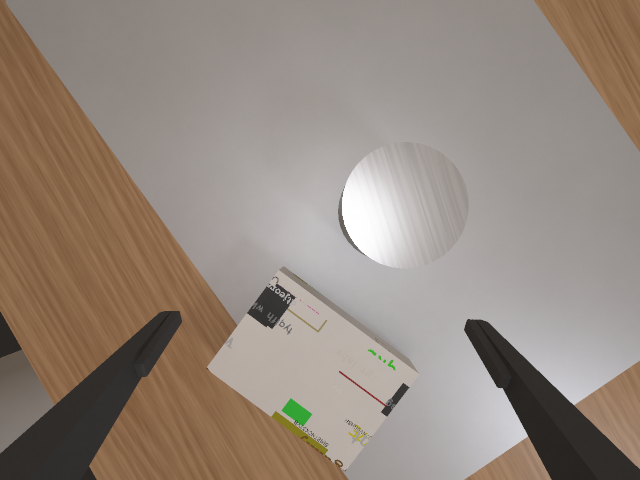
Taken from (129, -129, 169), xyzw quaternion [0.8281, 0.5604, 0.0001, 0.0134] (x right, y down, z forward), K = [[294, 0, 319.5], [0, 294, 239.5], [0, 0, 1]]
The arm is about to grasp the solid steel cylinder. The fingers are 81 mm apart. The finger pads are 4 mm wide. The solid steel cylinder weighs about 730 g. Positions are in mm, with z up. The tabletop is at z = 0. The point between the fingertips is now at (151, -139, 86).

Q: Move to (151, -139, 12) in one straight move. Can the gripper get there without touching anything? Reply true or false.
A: true

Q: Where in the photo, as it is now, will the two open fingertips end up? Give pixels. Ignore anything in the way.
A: (247, 277) and (399, 281)

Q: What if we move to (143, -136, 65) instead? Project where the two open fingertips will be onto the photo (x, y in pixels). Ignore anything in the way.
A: (209, 275) and (436, 281)

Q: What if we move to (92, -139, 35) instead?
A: (186, 165) and (363, 168)

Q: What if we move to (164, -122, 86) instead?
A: (251, 334) and (536, 342)

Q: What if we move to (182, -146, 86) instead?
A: (200, 422) and (481, 431)

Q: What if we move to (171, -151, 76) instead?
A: (183, 377) and (435, 385)

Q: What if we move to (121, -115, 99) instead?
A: (196, 178) and (539, 185)

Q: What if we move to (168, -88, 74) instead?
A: (362, 295) and (616, 302)

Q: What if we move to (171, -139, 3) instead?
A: (265, 307) and (407, 311)
